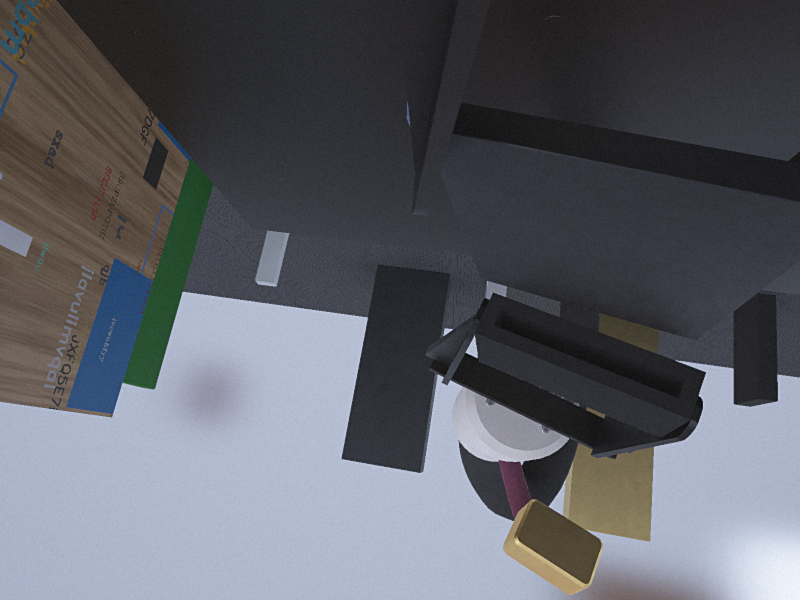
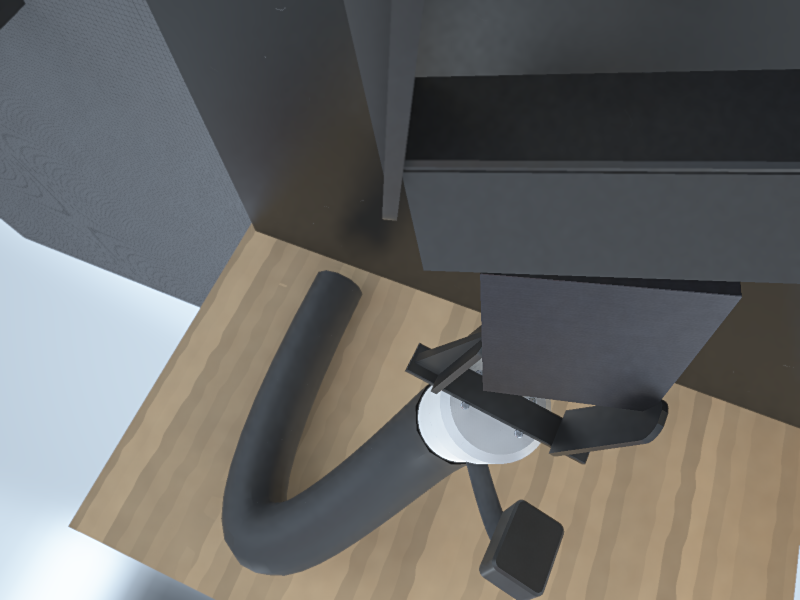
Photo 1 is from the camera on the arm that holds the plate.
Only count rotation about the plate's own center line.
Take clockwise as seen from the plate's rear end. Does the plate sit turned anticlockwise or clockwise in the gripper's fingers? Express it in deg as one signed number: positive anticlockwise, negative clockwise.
-15
